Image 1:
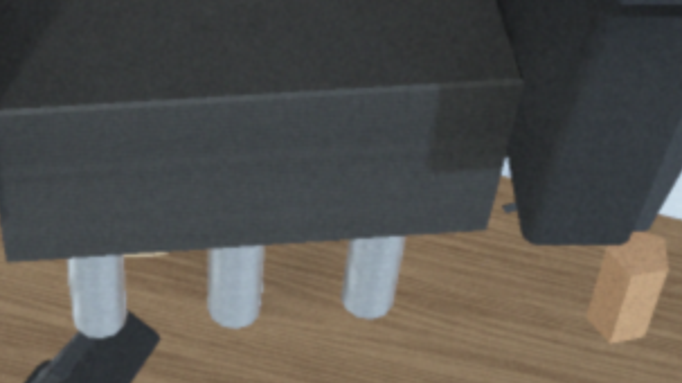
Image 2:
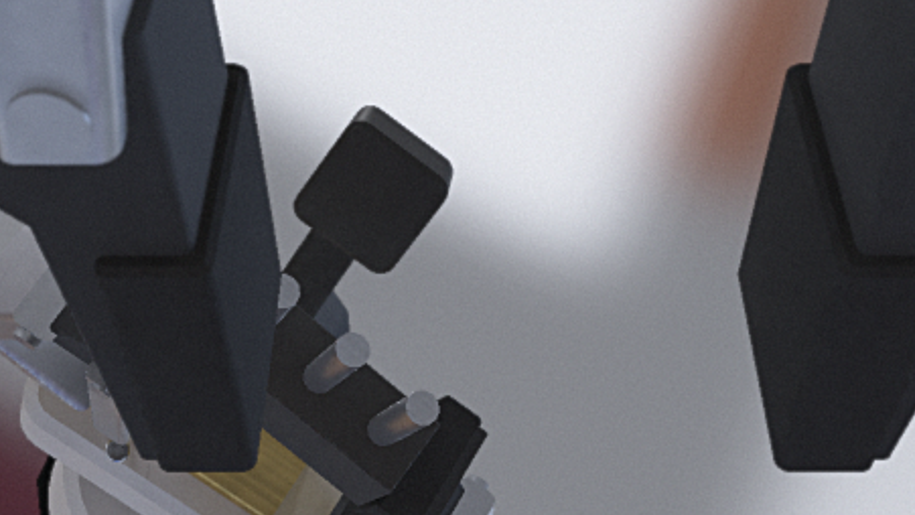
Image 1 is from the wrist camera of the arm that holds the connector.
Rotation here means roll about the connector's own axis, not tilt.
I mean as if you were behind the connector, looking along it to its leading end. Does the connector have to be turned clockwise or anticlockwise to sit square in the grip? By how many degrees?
5° clockwise
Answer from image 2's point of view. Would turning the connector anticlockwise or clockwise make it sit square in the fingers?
anticlockwise
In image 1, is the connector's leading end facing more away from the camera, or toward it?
away
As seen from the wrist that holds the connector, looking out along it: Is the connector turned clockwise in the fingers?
no
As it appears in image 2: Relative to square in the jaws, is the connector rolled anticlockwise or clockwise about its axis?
clockwise
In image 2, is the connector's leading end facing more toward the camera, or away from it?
toward
